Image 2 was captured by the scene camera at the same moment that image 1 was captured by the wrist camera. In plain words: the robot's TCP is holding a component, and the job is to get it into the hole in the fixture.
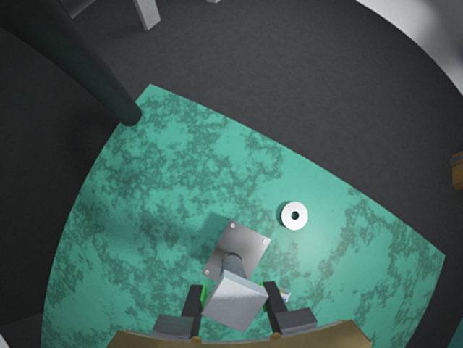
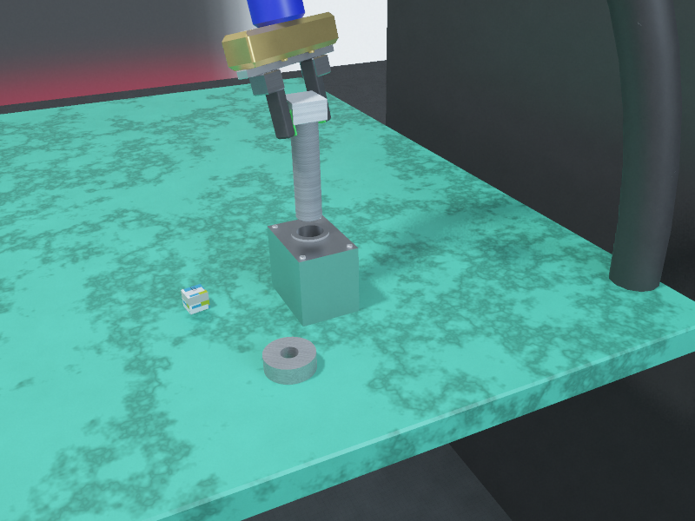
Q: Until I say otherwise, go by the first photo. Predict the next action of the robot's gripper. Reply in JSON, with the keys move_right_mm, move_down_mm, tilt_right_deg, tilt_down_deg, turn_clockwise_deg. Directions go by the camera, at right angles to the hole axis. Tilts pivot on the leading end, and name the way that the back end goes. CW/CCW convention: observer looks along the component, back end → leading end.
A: {"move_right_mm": -0.2, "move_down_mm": 0.0, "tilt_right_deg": 0, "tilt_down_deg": 0, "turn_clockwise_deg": 0}

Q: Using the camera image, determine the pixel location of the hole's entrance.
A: [231, 262]

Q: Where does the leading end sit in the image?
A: [232, 264]

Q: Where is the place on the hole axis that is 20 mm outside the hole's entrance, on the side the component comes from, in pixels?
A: [232, 266]

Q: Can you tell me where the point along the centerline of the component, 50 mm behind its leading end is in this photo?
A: [232, 279]

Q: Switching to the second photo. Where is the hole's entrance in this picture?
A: [310, 231]

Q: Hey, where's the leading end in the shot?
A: [309, 216]

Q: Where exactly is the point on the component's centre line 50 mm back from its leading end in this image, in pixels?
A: [306, 162]

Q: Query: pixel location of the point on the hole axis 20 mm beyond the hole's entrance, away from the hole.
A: [308, 210]

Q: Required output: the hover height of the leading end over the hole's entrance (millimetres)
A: 14.1 mm

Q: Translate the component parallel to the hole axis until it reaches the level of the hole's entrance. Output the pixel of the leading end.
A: [309, 231]

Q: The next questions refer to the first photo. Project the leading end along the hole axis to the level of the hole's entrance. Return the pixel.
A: [232, 262]

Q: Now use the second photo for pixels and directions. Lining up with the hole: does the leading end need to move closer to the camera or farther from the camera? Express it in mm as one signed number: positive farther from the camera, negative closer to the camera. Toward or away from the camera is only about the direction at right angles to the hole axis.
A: +0.1
